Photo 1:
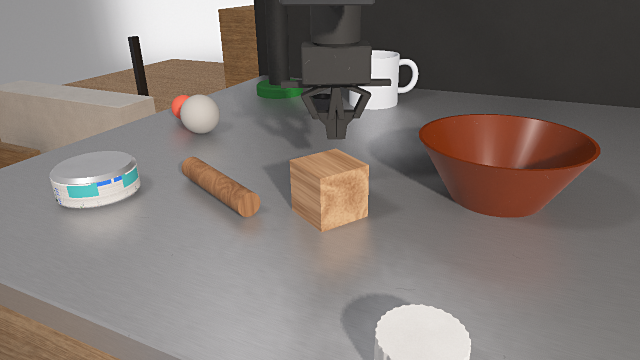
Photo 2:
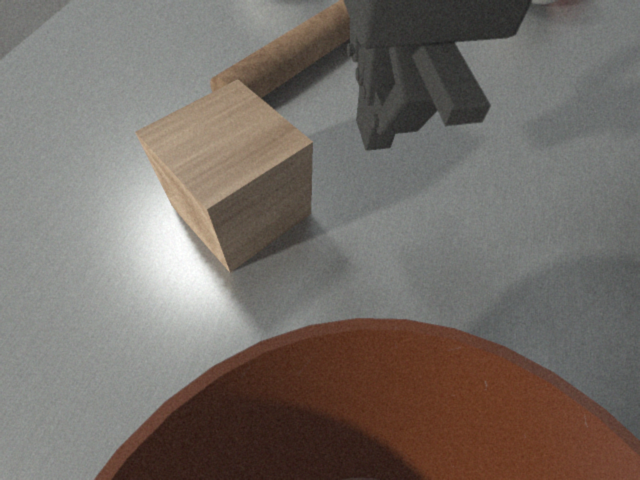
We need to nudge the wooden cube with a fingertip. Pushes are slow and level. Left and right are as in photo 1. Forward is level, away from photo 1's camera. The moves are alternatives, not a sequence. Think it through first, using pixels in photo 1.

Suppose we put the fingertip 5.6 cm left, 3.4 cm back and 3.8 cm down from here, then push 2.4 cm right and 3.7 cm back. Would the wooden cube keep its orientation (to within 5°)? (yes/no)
Center of mass: [328, 188]
Path: [282, 184] to [305, 200]
Looking along the push, its line passes 2.4 cm right of the center of mass.
Pushing on the right turns it counterclockwise.
Answer: no

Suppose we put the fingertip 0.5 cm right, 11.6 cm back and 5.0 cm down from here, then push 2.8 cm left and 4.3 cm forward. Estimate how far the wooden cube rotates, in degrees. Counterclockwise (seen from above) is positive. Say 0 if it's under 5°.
Center of mass: [328, 188]
Path: [346, 235] to [315, 212]
Looking along the push, its line passes 1.7 cm left of the center of mass.
Pushing on the left turns it clockwise.
Answer: -35

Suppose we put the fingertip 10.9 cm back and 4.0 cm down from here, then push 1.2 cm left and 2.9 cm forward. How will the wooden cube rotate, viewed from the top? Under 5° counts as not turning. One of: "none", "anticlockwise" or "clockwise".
Center of mass: [328, 188]
Path: [340, 222] to [326, 207]
Looking along the push, its line passes 1.0 cm left of the center of mass.
Pushing on the left turns it clockwise.
Answer: clockwise
